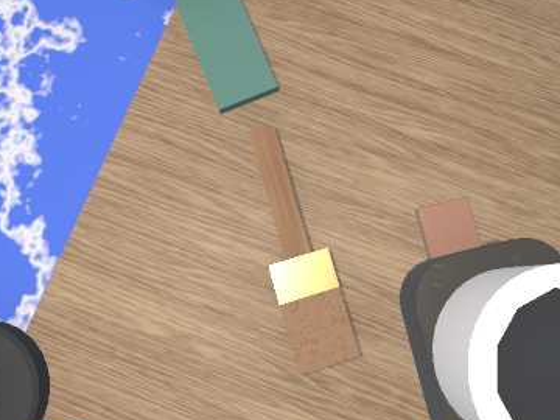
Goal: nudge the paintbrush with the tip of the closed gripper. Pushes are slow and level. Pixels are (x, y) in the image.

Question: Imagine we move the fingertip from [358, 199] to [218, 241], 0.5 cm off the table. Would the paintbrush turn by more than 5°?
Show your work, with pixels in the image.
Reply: In the image, it goes mostly left.
The center of mass is at [299, 260].
The push's line passes above the center of mass.
Pushing left, above the center of mass, turns it counterclockwise.
Answer: Yes.
